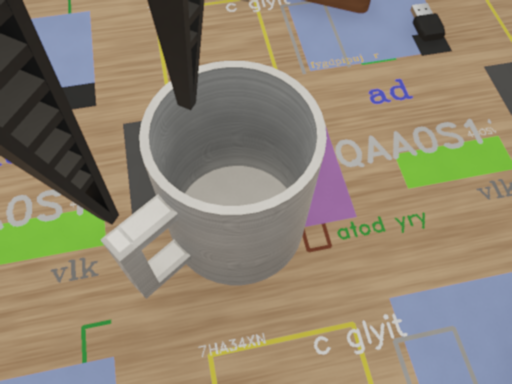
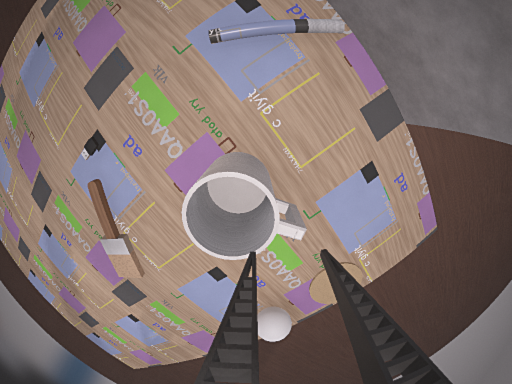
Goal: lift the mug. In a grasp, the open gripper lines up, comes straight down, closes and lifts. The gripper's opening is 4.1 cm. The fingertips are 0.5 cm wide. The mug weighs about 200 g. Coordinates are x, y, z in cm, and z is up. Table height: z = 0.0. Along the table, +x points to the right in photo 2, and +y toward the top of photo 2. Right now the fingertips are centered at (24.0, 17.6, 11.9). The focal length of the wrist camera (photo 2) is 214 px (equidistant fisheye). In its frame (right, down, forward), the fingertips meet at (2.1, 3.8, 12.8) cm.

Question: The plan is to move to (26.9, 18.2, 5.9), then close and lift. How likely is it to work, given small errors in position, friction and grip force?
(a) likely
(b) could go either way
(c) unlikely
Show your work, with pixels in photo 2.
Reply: Open fingertips: (289, 206) and (334, 206)
Their height above the table: 5.9 cm
Way in: clear.
Between the pads: nothing. They close 0.9 cm to the side of it.
Answer: c

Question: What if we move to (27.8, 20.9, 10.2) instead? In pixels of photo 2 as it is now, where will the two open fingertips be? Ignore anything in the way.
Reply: (315, 194) and (370, 194)

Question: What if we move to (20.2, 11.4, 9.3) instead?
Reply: (212, 291) and (258, 292)

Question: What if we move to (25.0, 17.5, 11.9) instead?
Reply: (271, 254) and (334, 251)

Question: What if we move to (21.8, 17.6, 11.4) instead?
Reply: (222, 250) and (286, 250)
